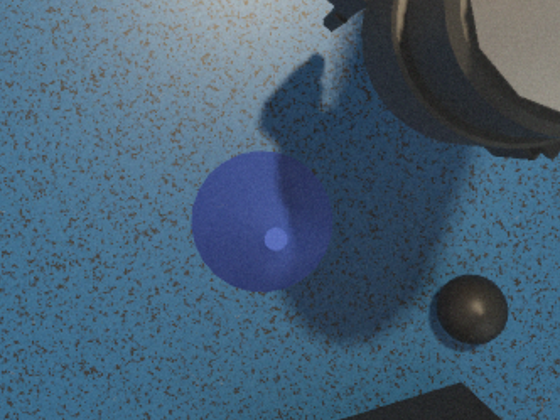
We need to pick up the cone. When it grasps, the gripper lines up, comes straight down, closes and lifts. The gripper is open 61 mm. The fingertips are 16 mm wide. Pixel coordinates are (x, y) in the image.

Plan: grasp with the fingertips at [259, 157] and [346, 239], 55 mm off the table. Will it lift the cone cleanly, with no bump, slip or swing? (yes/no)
no
